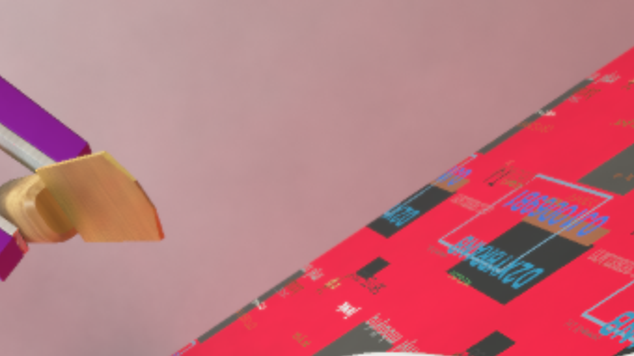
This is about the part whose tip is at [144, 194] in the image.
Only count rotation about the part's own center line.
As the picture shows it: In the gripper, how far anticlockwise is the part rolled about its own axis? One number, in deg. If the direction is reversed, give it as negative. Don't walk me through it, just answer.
-15.2

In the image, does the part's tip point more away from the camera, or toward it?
toward

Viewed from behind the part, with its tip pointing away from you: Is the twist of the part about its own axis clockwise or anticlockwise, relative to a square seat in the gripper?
anticlockwise

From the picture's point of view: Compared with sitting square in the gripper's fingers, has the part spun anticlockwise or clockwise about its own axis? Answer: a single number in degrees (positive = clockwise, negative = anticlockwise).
15.2

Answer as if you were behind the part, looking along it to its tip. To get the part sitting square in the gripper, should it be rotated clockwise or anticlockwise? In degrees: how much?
clockwise, 15.2 deg
